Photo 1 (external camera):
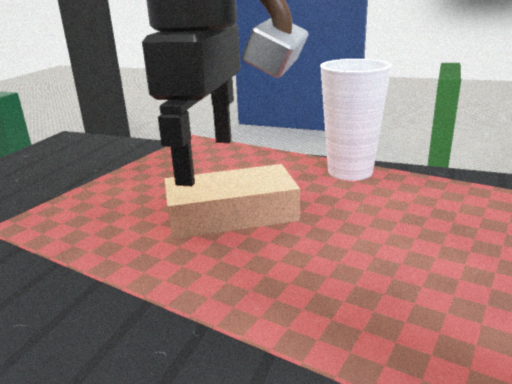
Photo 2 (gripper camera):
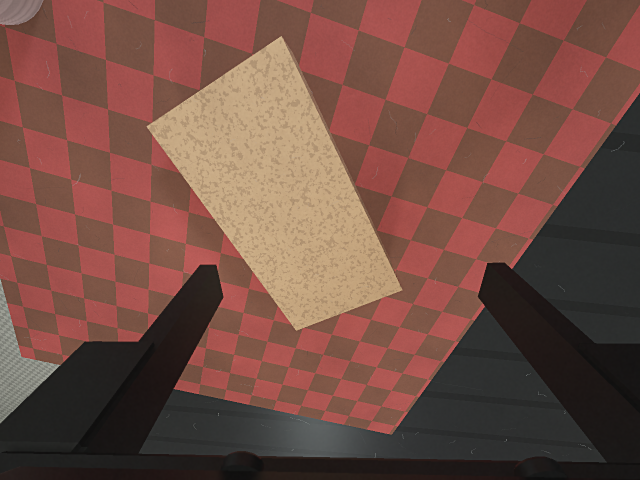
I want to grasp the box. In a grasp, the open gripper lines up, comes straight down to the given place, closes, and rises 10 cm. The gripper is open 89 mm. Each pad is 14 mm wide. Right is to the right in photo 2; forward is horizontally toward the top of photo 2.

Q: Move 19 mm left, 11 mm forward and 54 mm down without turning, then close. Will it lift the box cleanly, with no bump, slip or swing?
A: Yes.

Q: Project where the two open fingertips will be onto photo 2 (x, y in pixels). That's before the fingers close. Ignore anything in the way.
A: (218, 199) and (394, 197)

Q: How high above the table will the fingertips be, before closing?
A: 6 mm

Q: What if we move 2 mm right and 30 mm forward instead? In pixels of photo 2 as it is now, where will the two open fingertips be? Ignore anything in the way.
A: (213, 195) and (516, 191)

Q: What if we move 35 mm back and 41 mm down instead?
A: (258, 290) and (424, 290)

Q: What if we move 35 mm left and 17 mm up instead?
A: (84, 310) and (386, 310)

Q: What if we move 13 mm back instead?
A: (226, 309) and (471, 309)
